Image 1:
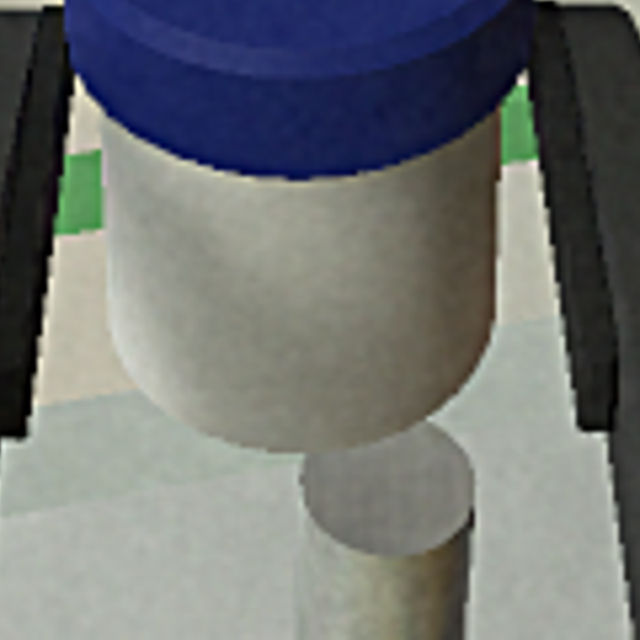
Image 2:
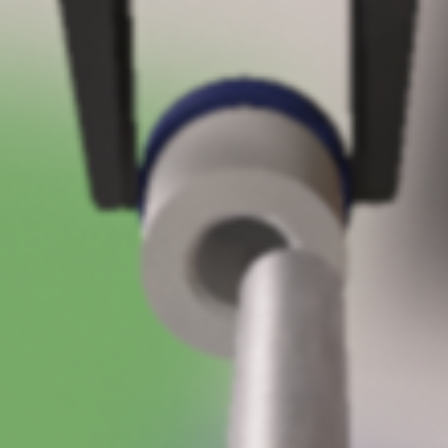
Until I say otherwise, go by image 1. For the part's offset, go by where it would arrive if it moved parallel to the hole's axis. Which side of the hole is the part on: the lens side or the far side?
the lens side
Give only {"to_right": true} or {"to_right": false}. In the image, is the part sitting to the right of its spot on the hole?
{"to_right": true}
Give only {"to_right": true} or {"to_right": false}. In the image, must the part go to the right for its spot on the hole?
{"to_right": false}
